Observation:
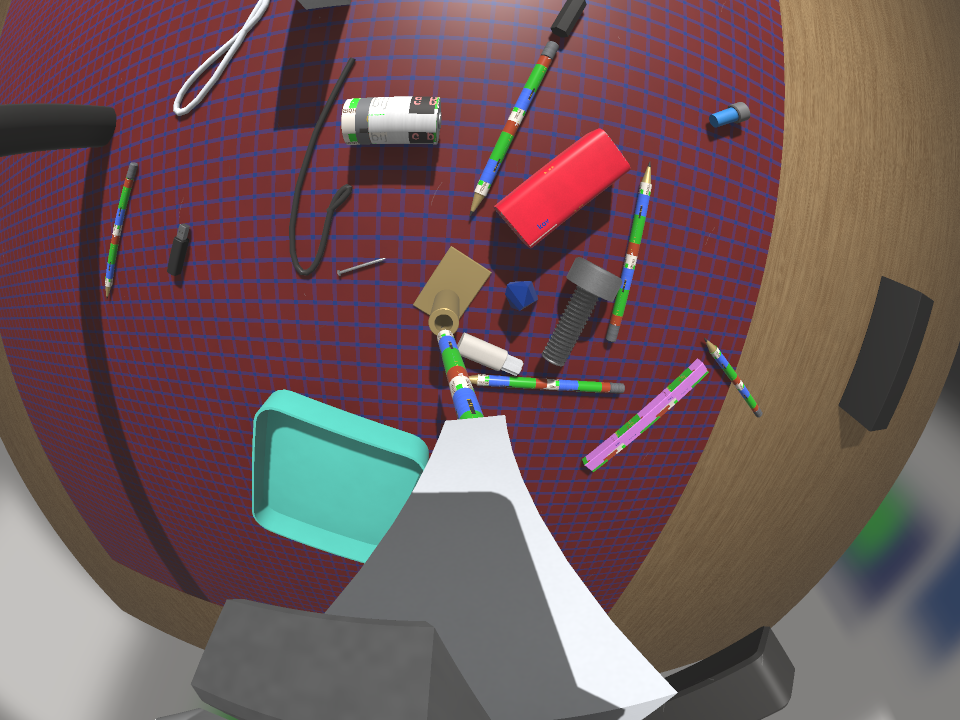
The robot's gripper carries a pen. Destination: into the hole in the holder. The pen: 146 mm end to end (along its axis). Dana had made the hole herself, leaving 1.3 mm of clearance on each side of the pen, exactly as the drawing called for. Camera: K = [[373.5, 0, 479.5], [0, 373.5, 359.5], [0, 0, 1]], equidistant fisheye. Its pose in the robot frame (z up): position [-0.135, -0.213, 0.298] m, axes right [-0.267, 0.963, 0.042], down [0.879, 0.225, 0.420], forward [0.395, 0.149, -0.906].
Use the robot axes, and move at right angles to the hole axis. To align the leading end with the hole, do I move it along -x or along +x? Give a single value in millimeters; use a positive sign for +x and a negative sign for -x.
1.5
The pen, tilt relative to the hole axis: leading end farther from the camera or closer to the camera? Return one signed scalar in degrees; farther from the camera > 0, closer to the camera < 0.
2
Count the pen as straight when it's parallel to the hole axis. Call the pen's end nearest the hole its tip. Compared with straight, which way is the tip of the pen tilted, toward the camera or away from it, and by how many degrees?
Away from the camera, 2°
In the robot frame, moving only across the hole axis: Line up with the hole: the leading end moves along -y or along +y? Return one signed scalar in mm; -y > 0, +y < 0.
-0.7
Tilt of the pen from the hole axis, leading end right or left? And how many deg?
left, 8°
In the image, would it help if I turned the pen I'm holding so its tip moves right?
Yes
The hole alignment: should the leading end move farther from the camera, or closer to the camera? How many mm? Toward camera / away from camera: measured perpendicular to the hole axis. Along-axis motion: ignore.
farther, 1.6 mm
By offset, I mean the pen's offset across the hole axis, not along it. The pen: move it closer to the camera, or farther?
Farther
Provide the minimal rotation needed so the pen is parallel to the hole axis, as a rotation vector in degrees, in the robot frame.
[8, 3, 0]
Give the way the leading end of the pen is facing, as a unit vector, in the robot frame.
[0.06, -0.14, -0.99]
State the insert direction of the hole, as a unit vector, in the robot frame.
[0.00, 0.00, -1.00]
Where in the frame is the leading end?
[442, 327]
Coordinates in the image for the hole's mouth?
[443, 323]
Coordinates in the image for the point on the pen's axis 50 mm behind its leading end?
[452, 361]
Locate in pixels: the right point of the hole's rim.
[452, 324]
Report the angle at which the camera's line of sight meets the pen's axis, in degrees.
19°
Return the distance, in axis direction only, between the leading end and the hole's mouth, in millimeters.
12.1 mm
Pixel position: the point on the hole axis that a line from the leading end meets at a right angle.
[442, 329]
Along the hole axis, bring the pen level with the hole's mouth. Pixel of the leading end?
[443, 320]
